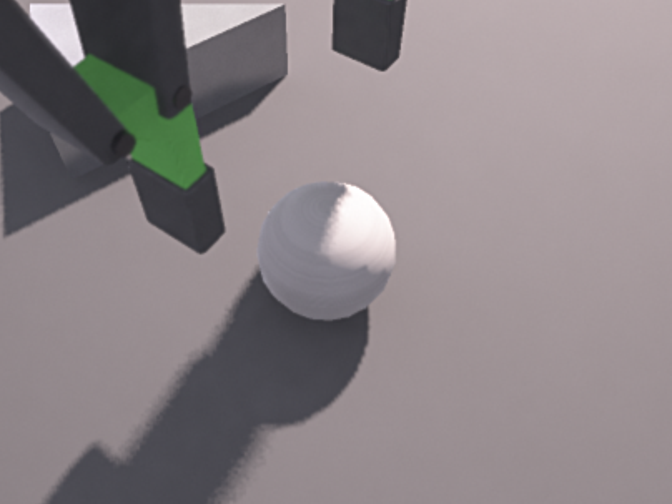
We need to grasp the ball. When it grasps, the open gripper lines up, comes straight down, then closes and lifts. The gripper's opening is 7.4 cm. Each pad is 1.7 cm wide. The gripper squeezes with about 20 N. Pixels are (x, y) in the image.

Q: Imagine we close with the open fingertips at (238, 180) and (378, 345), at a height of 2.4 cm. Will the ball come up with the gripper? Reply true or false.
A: true
